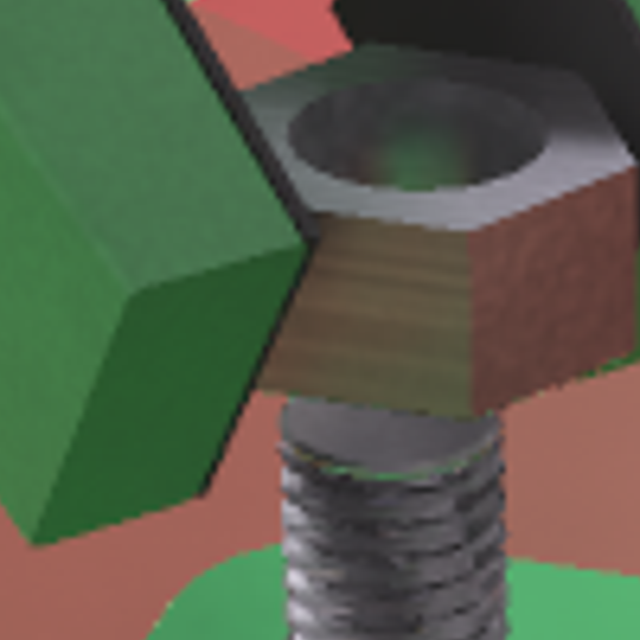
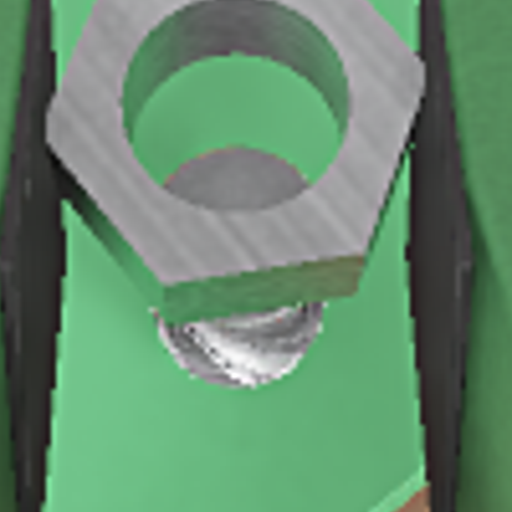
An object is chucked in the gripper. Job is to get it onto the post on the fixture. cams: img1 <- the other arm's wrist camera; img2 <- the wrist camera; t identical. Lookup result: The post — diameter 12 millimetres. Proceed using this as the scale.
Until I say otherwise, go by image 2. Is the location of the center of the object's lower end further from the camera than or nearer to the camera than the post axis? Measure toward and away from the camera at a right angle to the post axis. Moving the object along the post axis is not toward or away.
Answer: Further
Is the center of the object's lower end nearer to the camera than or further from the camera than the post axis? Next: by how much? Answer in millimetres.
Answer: 3.1 mm further
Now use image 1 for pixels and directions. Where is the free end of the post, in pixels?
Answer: [390, 413]
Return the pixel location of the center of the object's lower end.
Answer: [422, 324]
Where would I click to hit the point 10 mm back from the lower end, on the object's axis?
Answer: [417, 138]
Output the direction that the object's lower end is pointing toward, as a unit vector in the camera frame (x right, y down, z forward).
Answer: [-0.05, 0.78, 0.63]
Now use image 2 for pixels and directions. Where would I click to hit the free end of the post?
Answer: [237, 234]
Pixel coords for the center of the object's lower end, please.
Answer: [236, 155]
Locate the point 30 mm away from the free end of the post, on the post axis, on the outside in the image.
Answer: [237, 75]
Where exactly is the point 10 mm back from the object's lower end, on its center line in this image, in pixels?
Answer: [236, 102]
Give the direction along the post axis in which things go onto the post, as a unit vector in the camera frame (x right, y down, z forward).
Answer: [-0.01, 0.41, 0.91]
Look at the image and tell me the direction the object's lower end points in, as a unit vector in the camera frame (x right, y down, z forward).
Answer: [-0.01, 0.41, 0.91]
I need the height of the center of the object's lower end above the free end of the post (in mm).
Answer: 6.3
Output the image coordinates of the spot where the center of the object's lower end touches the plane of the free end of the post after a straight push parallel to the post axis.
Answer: [236, 185]
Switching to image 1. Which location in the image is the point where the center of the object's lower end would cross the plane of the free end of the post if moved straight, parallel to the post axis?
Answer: [425, 437]
